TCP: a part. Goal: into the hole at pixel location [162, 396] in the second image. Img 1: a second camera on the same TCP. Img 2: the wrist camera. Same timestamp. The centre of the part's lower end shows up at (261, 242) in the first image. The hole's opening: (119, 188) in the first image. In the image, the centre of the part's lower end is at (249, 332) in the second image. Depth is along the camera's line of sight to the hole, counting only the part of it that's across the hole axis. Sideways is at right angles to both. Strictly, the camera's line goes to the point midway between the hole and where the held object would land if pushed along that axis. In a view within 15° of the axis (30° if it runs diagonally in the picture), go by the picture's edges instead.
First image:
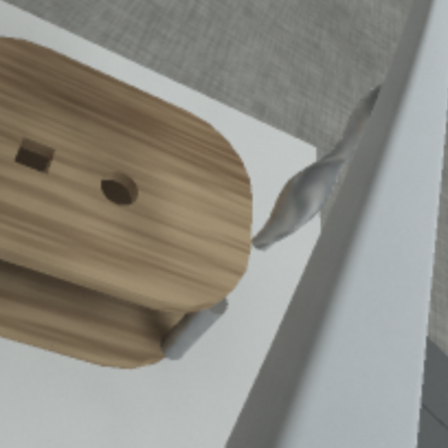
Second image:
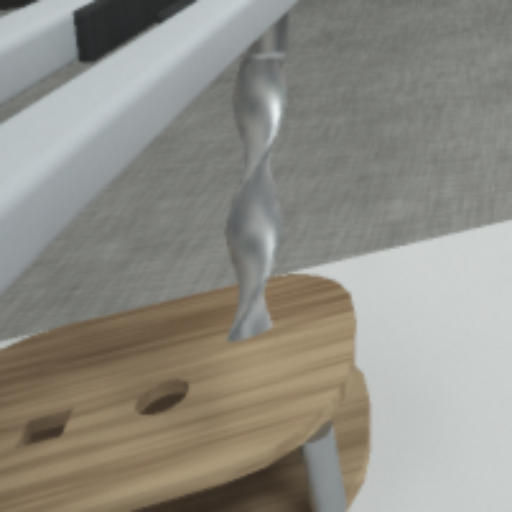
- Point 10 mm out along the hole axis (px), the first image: (148, 153)
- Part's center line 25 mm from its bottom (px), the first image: (363, 128)
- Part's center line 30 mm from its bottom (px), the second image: (259, 111)
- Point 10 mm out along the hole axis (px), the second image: (150, 341)
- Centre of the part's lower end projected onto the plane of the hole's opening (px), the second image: (273, 453)
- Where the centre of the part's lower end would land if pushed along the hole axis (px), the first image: (196, 312)
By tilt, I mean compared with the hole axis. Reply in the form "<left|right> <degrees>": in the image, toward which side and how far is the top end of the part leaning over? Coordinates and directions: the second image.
right 13
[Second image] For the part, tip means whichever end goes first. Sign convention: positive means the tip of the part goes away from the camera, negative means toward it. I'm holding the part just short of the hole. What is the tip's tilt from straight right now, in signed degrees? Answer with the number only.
-14
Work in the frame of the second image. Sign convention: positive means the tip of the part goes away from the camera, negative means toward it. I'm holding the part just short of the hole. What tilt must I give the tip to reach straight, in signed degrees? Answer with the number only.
14
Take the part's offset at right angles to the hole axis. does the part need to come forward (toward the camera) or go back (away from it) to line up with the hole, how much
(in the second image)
back, 23.6 mm
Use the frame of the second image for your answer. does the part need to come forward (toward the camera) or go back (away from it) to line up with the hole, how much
back, 23.6 mm
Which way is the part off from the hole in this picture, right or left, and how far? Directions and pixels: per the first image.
Right, 25.0 mm
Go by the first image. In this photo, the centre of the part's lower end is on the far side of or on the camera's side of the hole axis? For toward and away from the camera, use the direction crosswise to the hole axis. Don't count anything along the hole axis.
Camera's side
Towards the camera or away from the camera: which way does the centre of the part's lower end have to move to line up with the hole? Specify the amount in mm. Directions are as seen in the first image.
Away, 9.3 mm
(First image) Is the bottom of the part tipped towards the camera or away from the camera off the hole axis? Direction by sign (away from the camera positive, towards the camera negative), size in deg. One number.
-19
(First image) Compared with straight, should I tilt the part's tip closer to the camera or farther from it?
Farther from the camera.
